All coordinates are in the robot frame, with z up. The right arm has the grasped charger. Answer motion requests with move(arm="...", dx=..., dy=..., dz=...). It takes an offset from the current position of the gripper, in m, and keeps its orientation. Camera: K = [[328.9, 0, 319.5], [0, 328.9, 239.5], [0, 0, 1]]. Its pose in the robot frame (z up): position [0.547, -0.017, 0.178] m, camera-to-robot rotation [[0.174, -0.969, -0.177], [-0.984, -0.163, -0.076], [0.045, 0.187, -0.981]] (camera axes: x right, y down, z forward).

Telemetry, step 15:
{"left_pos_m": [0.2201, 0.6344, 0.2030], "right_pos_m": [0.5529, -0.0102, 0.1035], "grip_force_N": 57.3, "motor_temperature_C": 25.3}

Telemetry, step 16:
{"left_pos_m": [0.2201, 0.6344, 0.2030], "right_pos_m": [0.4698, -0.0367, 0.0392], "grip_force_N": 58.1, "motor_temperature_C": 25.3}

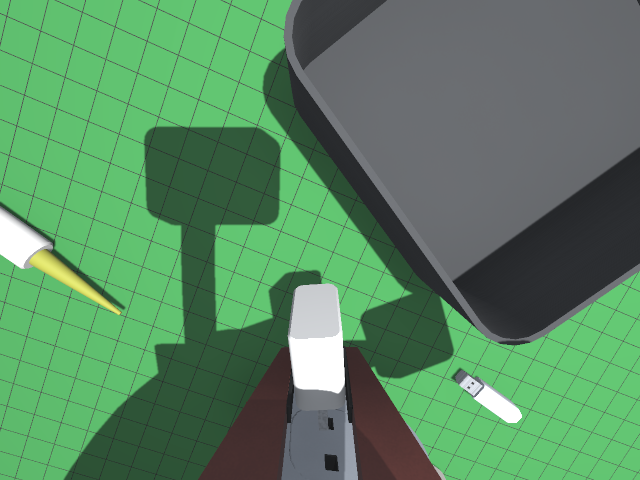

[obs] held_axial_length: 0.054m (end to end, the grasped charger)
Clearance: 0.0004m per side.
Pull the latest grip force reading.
58.1 N

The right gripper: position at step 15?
[0.5529, -0.0102, 0.1035]

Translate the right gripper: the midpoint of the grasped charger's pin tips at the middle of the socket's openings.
move(arm="right", dx=-0.0091, dy=-0.0037, dz=0.0119)
